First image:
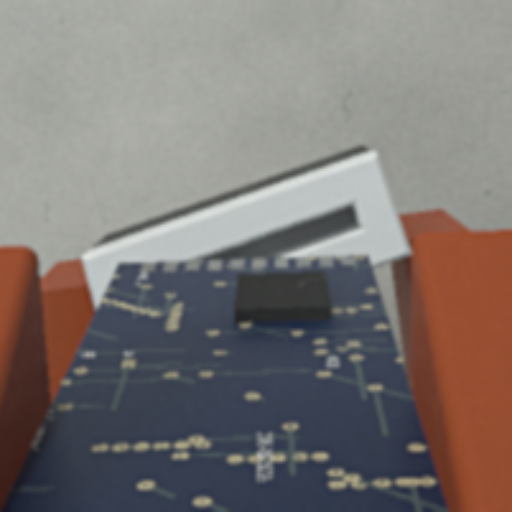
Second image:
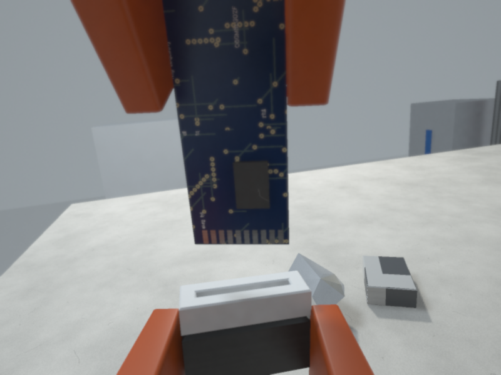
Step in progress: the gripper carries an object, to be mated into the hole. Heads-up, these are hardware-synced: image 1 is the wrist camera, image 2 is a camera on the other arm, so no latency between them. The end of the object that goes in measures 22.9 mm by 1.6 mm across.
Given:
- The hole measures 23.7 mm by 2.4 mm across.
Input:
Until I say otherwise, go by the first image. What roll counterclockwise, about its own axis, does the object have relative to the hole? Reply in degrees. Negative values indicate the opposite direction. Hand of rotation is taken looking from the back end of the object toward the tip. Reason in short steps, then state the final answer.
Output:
Across its tip, its midline runs from (119, 271) to (368, 263)
Matched to the hole, that would run from (124, 309) to (362, 226)
So it's rolled about 17° clockwise
Final answer: -17
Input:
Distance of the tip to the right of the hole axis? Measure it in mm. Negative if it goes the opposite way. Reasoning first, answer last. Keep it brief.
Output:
Tip at (244, 267), hole at (246, 256)
Gap along the axis ≈ 11.8 mm
Pushed straight in, it lands at (245, 252)
Its miss has a component of 1.2 px left
Scale that way ≈ 9.97 px/mm
Offset = 1.2 / 9.97 = 0.1 mm
Final answer: -0.1
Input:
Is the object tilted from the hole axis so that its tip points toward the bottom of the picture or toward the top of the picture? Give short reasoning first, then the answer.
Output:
Tip at (244, 267)
50 mm back along its center line: (225, 493)
If it were straight, that would be at (232, 383)
The difference has a component of 111.1 px toward the bottom of the picture
At about 20.31 px/mm, that's 111.1 / 20.31 = 5.5 mm
Its back end leans asin(5.5 / 50) = 6° that way, so its tip points toward the top of the picture
Final answer: up
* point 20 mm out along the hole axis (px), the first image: (244, 284)
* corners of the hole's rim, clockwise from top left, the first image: (130, 284), (354, 204), (362, 228), (137, 309)
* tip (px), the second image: (241, 243)
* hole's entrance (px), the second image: (244, 287)
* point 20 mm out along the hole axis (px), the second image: (240, 211)
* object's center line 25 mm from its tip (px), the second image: (234, 141)
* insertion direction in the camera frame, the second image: [0.03, 0.97, 0.24]
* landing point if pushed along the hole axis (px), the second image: (243, 286)
